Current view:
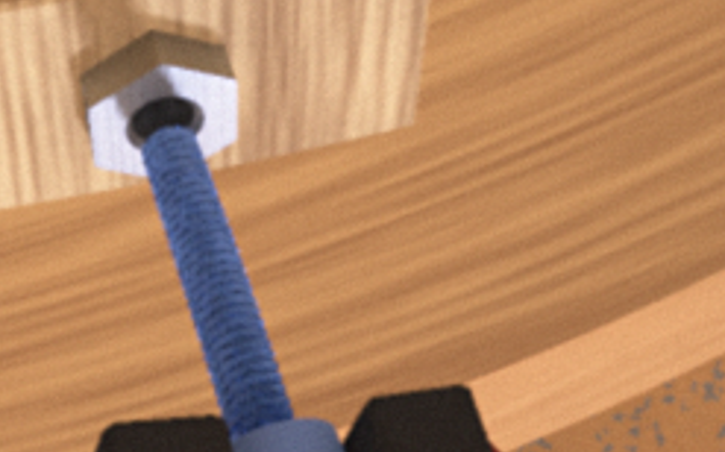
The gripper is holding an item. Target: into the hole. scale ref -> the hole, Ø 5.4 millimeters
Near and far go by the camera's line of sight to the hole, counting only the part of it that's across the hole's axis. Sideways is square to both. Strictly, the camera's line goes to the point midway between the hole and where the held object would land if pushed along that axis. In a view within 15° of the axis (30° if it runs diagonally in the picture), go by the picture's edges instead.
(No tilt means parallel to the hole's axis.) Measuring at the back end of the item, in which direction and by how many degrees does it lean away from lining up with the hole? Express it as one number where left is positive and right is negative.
-3°
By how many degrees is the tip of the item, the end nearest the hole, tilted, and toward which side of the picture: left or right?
3° to the left
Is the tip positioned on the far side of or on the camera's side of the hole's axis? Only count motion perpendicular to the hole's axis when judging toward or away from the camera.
far side
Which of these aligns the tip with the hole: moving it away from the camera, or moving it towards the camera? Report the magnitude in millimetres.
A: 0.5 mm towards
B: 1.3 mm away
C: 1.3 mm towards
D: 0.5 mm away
C
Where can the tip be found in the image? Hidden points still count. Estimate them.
(168, 146)
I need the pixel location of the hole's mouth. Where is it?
(165, 125)
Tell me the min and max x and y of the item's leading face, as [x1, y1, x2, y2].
[140, 125, 196, 165]
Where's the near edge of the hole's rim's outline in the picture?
(159, 104)
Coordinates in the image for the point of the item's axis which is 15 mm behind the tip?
(216, 288)
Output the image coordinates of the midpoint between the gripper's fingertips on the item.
(281, 433)
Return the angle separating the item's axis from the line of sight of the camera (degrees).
50
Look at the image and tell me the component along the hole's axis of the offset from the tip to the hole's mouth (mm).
1.2
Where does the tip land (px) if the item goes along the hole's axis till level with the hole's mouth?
(165, 135)
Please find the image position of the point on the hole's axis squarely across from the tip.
(167, 135)
